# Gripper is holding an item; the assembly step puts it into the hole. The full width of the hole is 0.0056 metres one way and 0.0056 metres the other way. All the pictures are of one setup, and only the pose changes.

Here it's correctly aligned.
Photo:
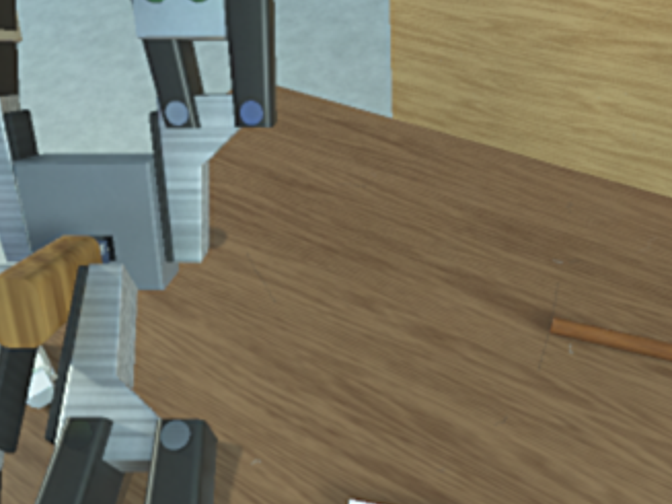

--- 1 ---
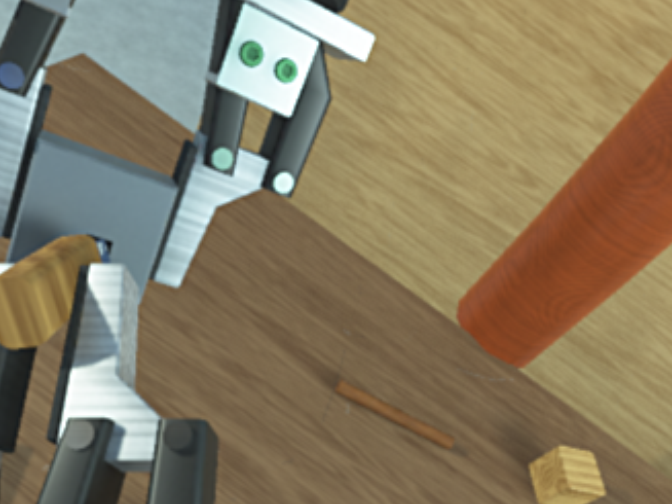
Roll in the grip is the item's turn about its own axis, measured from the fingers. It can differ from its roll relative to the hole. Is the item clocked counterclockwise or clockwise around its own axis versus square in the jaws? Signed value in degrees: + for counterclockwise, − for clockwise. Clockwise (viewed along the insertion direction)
7
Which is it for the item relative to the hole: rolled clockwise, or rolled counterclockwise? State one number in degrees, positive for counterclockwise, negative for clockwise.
31
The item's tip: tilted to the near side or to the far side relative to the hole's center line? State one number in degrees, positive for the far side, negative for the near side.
0
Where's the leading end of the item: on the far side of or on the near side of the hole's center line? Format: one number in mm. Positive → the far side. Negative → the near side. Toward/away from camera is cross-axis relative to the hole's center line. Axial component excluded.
0
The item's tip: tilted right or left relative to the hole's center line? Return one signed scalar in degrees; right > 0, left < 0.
20
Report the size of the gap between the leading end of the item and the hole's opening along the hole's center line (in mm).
1

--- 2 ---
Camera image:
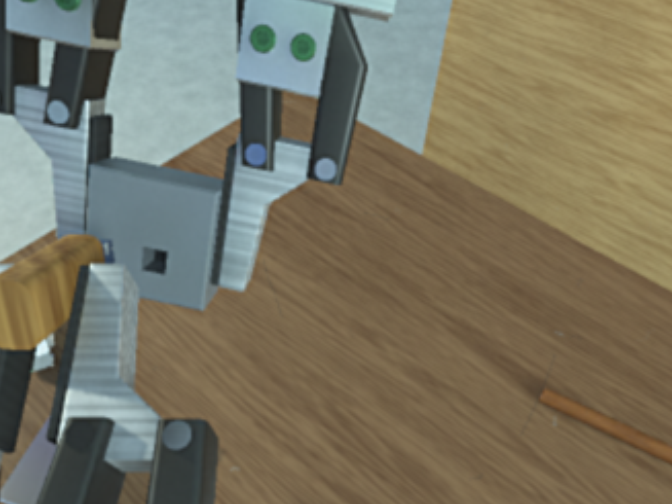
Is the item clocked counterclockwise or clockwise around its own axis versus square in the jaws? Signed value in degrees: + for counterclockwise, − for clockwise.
0
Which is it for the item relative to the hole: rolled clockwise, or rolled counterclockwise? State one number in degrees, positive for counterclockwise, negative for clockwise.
12
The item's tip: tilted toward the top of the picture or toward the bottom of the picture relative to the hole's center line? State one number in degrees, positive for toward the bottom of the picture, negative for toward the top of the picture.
-2
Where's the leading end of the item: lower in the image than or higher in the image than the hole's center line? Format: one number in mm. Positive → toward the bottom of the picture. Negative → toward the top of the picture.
-4
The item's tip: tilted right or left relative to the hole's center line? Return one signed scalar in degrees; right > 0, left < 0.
0
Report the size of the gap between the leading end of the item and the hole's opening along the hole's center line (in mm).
7
